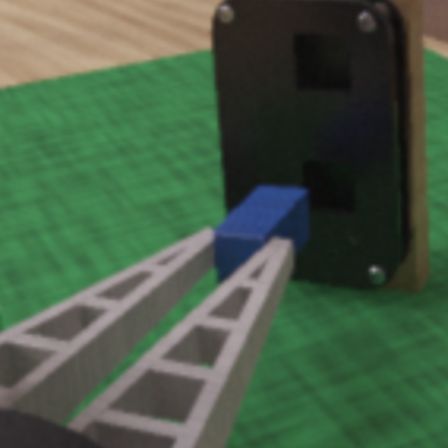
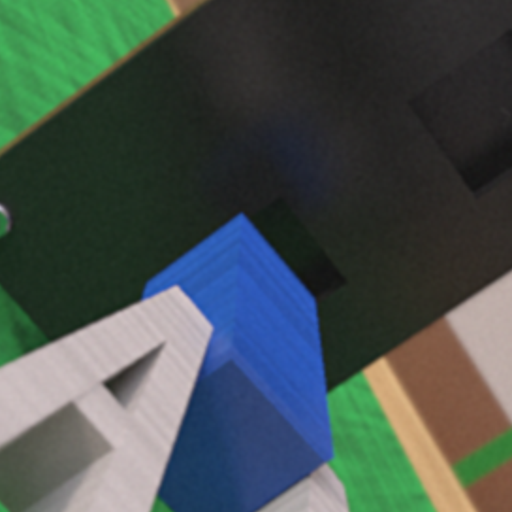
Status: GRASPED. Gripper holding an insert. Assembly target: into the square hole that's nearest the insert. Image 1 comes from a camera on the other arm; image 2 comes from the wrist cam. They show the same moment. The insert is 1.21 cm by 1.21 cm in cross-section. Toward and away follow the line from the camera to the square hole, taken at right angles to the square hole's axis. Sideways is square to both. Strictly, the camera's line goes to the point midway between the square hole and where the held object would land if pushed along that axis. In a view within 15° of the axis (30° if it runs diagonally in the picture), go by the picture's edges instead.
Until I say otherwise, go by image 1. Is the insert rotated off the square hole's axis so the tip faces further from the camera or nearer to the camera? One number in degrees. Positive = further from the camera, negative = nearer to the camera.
5

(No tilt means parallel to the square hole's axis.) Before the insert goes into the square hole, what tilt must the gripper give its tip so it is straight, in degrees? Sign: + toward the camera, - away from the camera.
+5°

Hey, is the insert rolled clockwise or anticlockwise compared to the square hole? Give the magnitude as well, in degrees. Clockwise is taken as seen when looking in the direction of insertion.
1 degree anticlockwise

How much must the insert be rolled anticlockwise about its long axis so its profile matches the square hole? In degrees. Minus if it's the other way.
-1

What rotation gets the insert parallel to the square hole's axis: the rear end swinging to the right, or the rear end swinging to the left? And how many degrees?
1 degree left
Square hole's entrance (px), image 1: x=329, y=188
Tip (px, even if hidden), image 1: x=285, y=210
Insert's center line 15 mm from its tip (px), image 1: x=262, y=235
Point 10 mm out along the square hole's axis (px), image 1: x=313, y=204
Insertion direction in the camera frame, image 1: [0.33, -0.28, 0.90]
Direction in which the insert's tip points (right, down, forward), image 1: [0.26, -0.24, 0.93]
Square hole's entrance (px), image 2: x=269, y=271
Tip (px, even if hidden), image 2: x=232, y=289
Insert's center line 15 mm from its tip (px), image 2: x=226, y=361
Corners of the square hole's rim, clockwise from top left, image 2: x=189, y=260, x=280, y=195, x=348, y=282, x=258, y=344
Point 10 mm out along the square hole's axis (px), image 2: x=262, y=305
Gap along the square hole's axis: 15.3 mm
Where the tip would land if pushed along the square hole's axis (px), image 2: x=246, y=239
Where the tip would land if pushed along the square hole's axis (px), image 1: x=310, y=185

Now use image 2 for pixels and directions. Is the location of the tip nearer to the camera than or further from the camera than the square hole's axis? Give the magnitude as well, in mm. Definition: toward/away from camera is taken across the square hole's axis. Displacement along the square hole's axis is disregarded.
3.3 mm nearer

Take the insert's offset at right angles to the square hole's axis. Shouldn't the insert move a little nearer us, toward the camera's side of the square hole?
No
